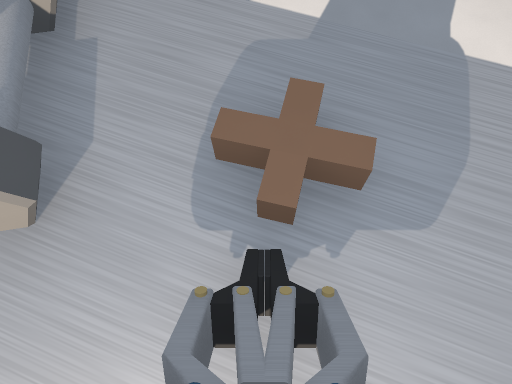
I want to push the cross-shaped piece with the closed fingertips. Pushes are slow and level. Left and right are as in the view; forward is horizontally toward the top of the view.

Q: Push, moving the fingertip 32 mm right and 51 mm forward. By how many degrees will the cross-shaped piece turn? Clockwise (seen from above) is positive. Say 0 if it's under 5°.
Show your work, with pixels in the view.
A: The push goes from (264, 268) to (326, 168).
In the view, it goes mostly up.
The center of mass is at (291, 149).
The push's line passes right of the center of mass.
Pushing up, right of the center of mass, turns it counterclockwise.
Answer: -33
